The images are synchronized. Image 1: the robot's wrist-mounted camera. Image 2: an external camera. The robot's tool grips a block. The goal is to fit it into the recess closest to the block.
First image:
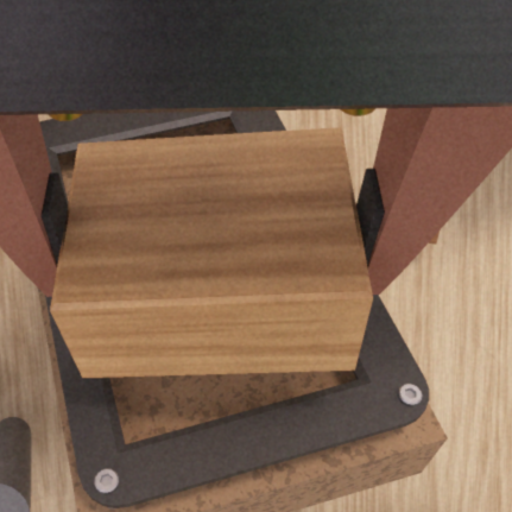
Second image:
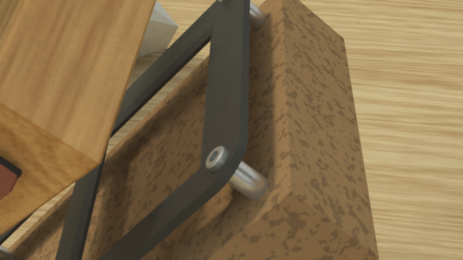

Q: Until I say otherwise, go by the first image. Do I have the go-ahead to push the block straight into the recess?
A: No. Swing the block's tail end 3° right, pivoting on its leading end. Turn it 17° counterclockwise, as seen from its tail end. Then guide it straight in.
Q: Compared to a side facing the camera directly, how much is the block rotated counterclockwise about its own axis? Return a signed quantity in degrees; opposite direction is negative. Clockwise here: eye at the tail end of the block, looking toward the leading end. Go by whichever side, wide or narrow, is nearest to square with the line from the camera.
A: -4
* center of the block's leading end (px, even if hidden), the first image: (215, 291)
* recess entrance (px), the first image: (216, 331)
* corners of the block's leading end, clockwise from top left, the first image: (106, 227), (327, 216), (349, 368), (88, 376)
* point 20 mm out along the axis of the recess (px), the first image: (217, 281)
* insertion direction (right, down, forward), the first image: [0.04, 0.57, 0.82]
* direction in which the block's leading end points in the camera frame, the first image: [0.09, 0.57, 0.81]
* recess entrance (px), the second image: (142, 148)
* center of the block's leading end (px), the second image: (83, 107)
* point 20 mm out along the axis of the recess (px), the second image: (71, 98)
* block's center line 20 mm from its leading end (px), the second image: (6, 58)
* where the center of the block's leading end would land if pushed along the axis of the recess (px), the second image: (142, 149)
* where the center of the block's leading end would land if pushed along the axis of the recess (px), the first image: (215, 331)
